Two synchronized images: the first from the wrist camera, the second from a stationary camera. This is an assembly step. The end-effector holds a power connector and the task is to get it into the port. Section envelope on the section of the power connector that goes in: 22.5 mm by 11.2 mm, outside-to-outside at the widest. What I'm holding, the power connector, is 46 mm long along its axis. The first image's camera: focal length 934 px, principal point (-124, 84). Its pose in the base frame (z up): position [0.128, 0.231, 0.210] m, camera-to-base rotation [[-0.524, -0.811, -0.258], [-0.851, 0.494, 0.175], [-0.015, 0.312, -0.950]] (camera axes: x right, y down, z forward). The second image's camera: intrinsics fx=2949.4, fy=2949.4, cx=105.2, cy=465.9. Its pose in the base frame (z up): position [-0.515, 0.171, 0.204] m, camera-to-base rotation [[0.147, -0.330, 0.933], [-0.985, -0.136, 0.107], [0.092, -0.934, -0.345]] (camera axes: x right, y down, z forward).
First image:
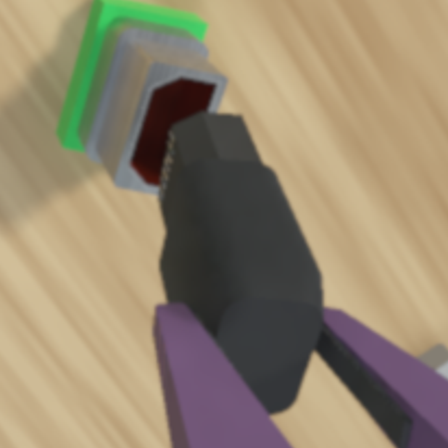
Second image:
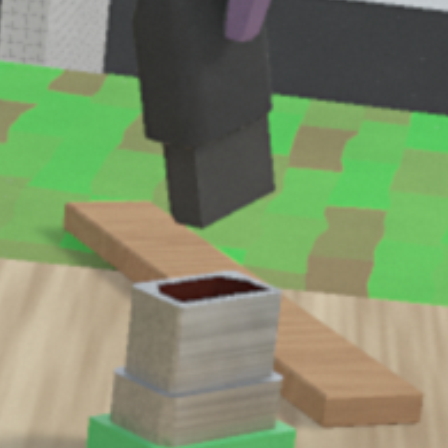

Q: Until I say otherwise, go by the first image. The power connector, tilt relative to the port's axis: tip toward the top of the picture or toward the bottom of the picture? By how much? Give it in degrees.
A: Up, 12°
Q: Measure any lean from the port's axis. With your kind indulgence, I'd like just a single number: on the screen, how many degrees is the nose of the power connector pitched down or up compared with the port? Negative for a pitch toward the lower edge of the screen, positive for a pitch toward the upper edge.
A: +12°
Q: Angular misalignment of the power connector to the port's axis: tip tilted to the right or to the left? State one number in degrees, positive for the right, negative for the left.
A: +5
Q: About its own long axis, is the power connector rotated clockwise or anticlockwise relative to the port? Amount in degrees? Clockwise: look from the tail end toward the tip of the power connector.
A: Anticlockwise, 10°
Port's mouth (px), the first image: (169, 132)
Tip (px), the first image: (196, 164)
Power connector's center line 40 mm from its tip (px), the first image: (249, 324)
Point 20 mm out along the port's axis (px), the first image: (202, 173)
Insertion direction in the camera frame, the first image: [0.01, -0.31, 0.95]
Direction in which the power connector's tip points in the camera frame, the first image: [0.11, -0.50, 0.86]
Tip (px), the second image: (217, 206)
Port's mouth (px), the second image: (207, 288)
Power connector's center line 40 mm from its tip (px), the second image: (197, 9)
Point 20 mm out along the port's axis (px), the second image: (218, 190)
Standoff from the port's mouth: 16.8 mm
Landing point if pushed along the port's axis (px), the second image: (208, 287)
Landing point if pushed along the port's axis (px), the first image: (169, 131)
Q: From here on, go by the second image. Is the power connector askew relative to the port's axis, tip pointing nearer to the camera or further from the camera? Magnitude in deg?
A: Further, 6°
